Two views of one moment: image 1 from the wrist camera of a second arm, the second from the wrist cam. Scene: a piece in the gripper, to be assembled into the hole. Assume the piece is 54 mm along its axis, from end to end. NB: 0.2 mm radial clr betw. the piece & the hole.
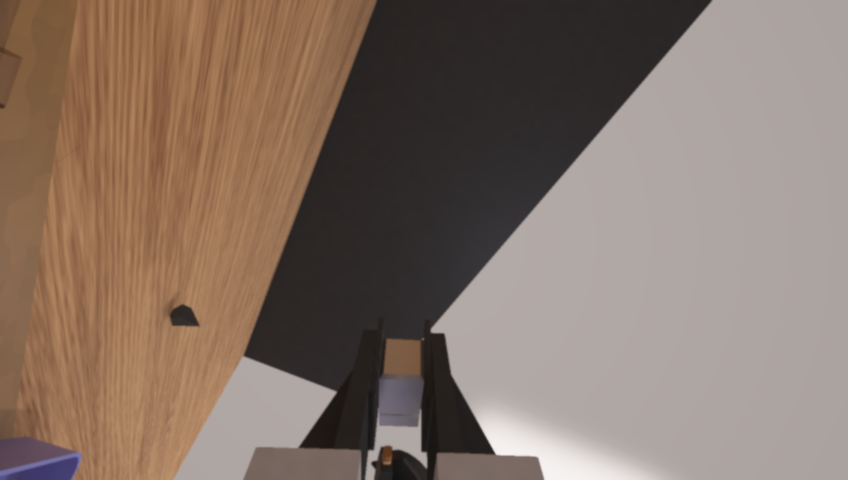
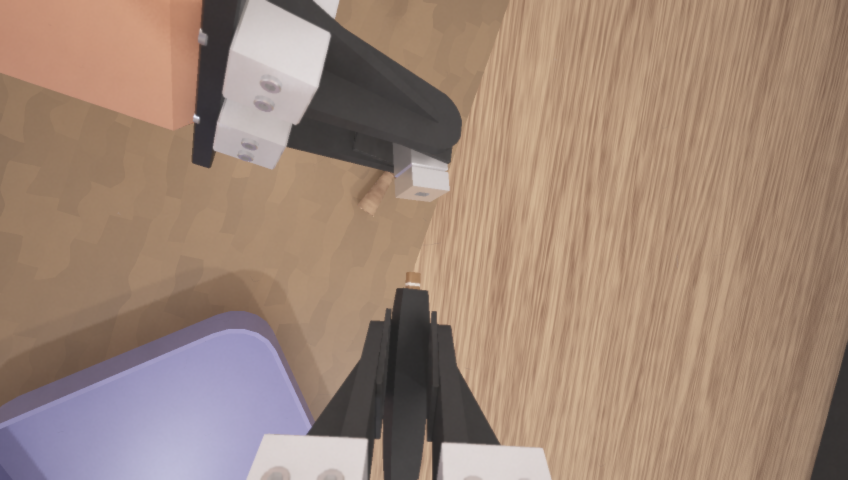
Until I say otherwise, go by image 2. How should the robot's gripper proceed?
Tilt the piece's rear end 7° right, pivoting on its tip. Turn it 4° counterclockwise, as seen from its rear end. Shift the piece 3.9 mm right and 1.0 mm closer to the camera. Then guide it straight in.
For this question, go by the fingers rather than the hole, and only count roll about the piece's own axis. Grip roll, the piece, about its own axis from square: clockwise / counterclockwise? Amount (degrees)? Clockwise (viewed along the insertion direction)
32° clockwise
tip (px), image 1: (387, 451)
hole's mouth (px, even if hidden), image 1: (399, 405)
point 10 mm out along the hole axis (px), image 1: (398, 422)
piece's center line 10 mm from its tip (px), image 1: (385, 467)
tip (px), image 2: (413, 272)
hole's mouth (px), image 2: (422, 194)
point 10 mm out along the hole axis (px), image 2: (424, 227)
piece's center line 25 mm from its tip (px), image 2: (408, 364)
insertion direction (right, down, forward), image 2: [-0.06, -0.97, 0.22]
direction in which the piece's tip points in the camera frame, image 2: [0.05, -0.98, 0.20]
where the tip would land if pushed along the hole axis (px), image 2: (409, 196)
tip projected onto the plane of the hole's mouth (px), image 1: (389, 414)
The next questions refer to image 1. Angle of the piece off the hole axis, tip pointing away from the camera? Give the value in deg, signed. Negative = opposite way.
5
